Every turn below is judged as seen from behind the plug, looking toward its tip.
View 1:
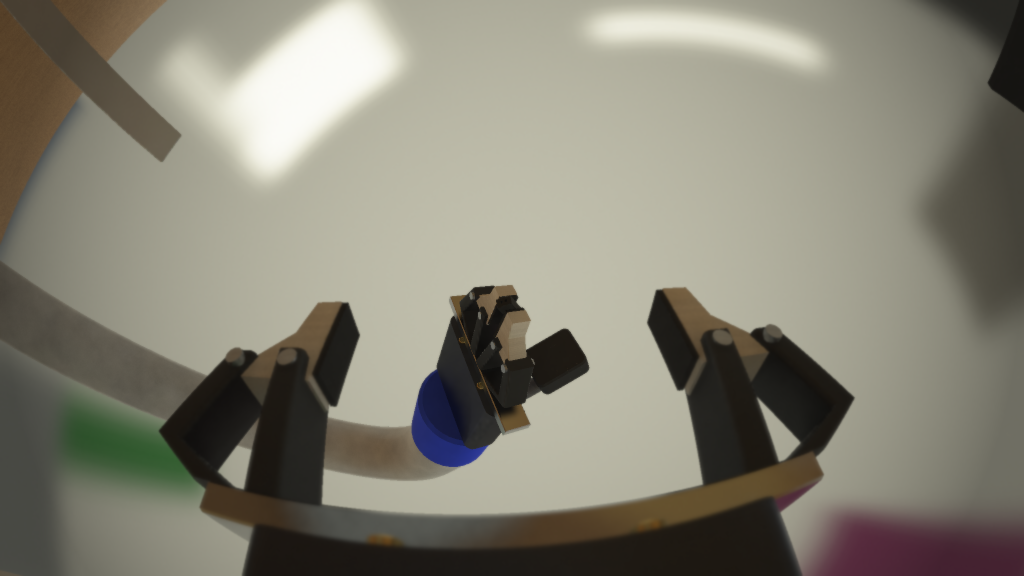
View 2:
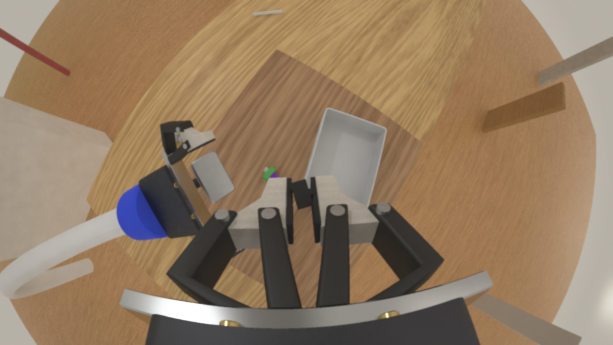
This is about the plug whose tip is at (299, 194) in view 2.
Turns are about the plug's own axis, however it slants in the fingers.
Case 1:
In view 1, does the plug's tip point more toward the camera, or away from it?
toward
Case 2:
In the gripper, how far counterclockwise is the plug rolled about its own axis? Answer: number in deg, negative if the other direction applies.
14
